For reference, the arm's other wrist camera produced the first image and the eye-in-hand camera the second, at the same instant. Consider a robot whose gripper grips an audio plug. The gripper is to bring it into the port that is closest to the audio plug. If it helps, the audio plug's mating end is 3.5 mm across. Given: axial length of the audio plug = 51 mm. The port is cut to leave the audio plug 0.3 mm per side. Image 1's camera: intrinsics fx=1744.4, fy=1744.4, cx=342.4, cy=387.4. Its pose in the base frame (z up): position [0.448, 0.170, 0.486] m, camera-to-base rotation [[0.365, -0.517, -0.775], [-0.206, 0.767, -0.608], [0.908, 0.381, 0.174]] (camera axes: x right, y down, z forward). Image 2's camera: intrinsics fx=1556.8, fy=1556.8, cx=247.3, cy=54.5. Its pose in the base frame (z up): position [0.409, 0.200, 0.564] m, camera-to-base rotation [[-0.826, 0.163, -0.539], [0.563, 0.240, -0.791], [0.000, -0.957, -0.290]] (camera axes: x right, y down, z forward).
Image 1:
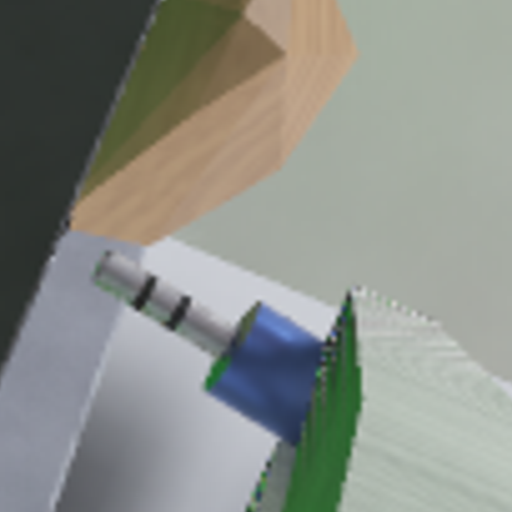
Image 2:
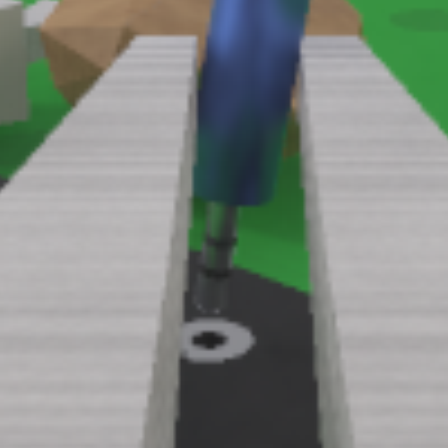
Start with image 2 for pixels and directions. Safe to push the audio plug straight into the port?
No. Swing the audio plug's tail end 9 degrees to the left, pivoting on its tip. Then slide it straight in.

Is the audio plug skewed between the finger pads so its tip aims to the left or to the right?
Left
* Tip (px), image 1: (98, 264)
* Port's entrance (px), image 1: (56, 246)
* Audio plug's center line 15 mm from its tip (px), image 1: (241, 352)
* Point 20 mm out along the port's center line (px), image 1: (263, 333)
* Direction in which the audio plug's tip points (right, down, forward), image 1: [-0.83, -0.52, -0.22]
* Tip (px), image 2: (208, 306)
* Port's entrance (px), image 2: (209, 340)
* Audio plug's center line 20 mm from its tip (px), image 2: (238, 134)
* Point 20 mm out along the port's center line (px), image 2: (207, 168)
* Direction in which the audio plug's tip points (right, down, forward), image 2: [-0.16, 0.94, 0.29]
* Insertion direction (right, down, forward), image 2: [0.00, 0.96, 0.29]
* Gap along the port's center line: 4.0 mm
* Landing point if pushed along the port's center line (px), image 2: (208, 340)
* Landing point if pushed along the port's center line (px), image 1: (56, 246)

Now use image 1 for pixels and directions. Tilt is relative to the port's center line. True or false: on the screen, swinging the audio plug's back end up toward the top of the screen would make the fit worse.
False

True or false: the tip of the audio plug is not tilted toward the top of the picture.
False

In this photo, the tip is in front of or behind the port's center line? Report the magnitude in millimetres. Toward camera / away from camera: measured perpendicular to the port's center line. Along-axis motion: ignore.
0.0 mm
